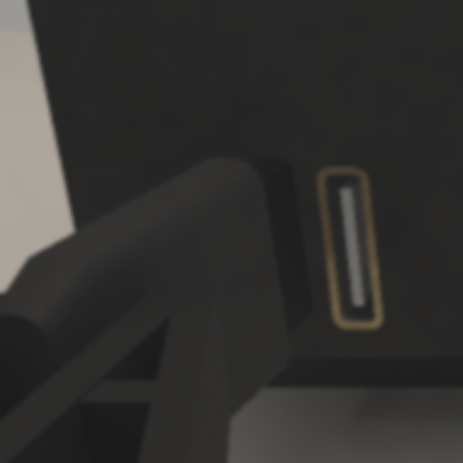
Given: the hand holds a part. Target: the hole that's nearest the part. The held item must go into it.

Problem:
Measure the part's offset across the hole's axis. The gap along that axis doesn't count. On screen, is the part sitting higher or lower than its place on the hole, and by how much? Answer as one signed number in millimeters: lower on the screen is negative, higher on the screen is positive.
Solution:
+4.7 mm

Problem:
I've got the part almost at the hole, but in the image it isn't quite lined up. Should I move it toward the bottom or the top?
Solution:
bottom

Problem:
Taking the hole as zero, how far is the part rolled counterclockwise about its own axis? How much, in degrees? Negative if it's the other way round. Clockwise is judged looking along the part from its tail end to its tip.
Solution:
0

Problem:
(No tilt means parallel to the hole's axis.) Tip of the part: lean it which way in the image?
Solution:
Left

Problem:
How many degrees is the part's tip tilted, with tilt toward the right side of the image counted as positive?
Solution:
10°

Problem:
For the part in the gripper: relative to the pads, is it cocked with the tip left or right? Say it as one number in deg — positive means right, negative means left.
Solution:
+10
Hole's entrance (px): (350, 250)
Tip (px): (287, 237)
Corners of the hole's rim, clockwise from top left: (323, 174), (360, 174), (376, 322), (341, 322)
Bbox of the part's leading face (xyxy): [257, 157, 315, 314]
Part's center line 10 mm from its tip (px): (241, 272)

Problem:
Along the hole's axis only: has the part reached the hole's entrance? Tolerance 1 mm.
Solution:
No
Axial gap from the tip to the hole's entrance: 0.0080 m
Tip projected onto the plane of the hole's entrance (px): (308, 215)
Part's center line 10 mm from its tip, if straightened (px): (256, 269)
